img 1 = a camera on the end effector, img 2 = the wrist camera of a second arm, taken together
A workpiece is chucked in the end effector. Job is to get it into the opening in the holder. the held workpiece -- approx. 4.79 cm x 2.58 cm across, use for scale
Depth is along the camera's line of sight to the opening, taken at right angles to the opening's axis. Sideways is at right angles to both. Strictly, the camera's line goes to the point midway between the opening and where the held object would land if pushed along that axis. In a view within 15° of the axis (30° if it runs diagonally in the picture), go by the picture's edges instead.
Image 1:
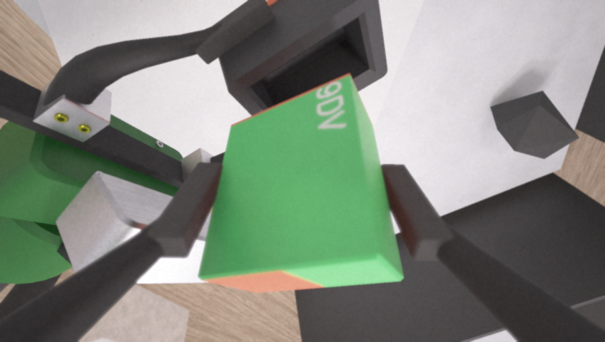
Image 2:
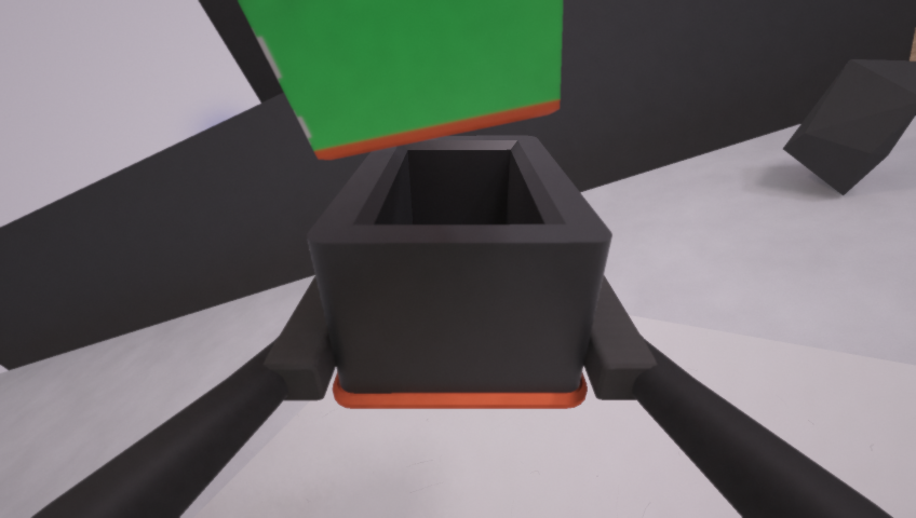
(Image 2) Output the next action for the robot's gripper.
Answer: Swing the workpiece's tail end 10 degrees to the right and 17 degrees away from the viewer, pivoting on its leading end. Roll it 5 degrees clockwise, as seen from its tail end. Move the workpiece 5 mm to the right and 13 mm away from the viewer. Then slide it straight in.
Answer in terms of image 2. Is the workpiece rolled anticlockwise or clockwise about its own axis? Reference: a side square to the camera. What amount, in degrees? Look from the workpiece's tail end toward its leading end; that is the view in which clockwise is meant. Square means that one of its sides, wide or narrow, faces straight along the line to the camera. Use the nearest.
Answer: Clockwise, 2 degrees
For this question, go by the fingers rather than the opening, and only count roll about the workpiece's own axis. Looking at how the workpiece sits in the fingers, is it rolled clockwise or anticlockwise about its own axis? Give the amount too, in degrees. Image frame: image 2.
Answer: Anticlockwise, 29 degrees
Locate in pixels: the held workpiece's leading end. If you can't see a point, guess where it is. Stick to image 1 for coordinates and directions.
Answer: (301, 123)
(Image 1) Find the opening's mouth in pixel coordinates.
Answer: (315, 80)
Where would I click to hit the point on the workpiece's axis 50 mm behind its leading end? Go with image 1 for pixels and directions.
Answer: (300, 255)
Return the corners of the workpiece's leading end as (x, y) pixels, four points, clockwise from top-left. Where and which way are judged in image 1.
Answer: (234, 123), (347, 74), (369, 122), (270, 156)
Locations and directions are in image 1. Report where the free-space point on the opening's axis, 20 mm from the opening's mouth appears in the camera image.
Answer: (333, 111)
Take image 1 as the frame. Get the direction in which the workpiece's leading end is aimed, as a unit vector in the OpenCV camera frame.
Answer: [0.01, -0.83, 0.55]
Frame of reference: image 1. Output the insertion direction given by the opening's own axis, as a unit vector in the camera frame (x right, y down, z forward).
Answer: [-0.33, -0.80, 0.50]
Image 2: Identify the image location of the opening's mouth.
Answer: (459, 170)
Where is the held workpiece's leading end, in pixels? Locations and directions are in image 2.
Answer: (427, 59)
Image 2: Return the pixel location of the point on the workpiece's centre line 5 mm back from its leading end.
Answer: (419, 21)
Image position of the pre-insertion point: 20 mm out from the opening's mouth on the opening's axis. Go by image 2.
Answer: (458, 60)
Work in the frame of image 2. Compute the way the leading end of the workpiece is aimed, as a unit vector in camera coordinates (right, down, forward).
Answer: [0.16, 0.66, 0.73]
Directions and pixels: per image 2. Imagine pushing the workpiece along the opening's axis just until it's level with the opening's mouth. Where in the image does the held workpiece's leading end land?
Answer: (432, 192)
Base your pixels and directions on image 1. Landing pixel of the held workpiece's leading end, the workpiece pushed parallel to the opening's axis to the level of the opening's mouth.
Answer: (285, 89)
